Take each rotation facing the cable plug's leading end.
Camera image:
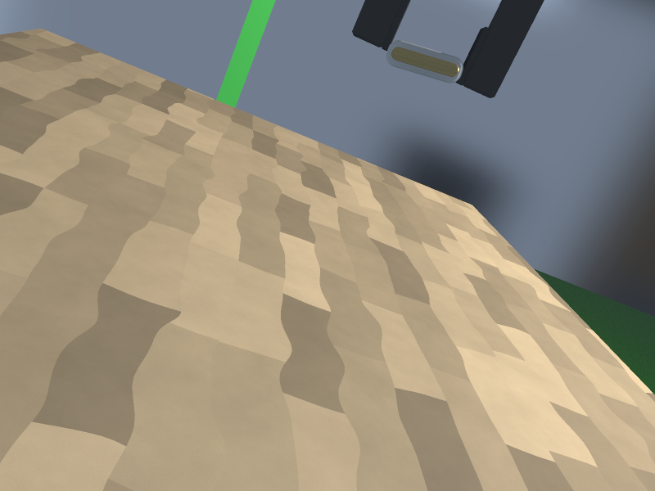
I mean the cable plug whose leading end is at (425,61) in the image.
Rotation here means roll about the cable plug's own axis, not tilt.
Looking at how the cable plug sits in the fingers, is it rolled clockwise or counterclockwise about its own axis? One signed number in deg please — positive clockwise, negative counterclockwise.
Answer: -7.6

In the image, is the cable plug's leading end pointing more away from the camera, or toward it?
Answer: Toward
